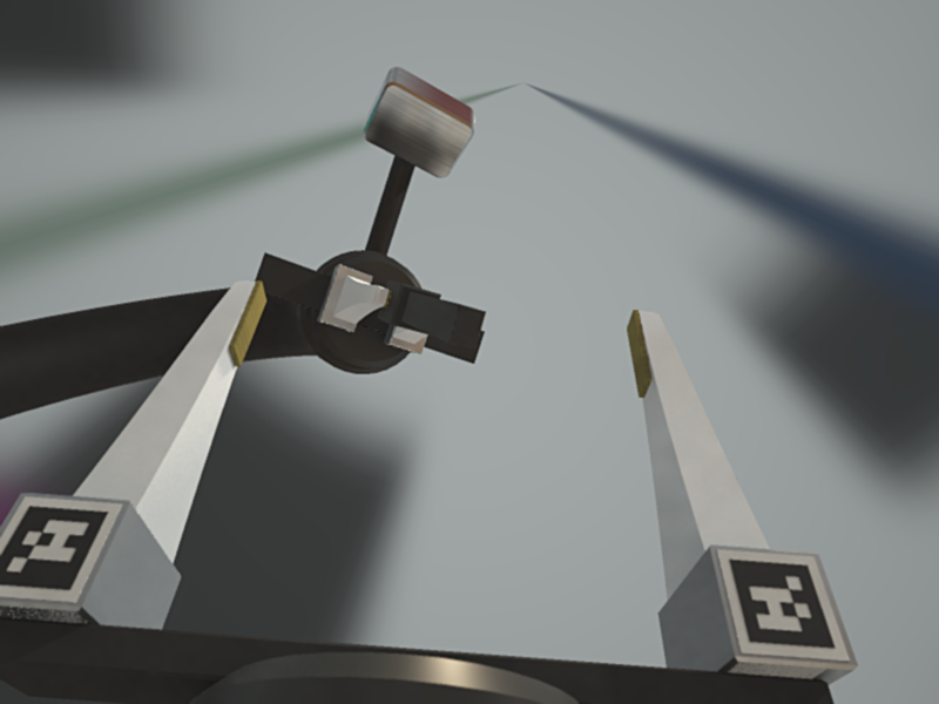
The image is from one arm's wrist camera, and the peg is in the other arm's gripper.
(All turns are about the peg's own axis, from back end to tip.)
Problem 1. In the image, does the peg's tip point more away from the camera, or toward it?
Toward
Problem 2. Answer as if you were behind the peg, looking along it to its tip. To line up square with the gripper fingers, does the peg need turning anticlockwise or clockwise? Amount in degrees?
4° anticlockwise
